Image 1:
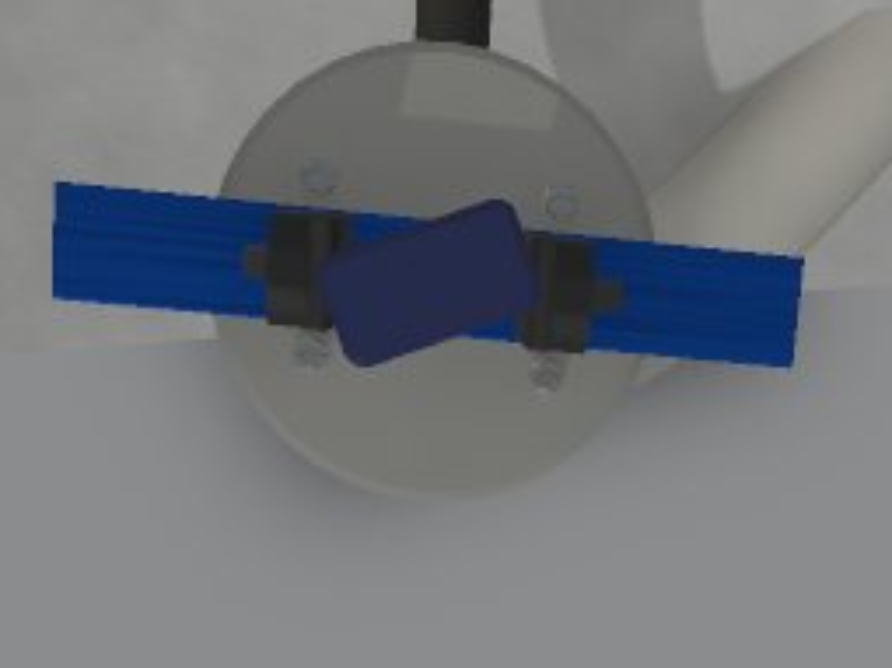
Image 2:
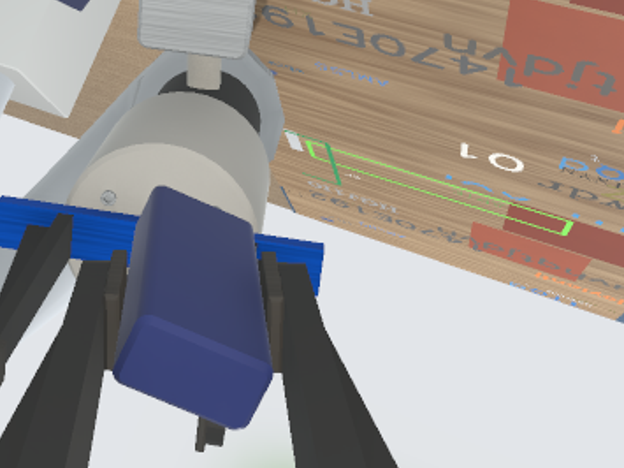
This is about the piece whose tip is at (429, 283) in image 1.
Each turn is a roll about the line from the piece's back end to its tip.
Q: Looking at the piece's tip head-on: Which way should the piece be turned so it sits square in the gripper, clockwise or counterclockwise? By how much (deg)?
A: clockwise, 24.0 degrees

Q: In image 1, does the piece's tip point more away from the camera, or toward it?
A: toward

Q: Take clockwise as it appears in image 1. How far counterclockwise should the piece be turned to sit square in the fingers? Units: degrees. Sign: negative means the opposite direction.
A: -24.0

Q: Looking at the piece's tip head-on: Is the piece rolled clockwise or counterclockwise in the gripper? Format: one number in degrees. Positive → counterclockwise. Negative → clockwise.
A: 24.0
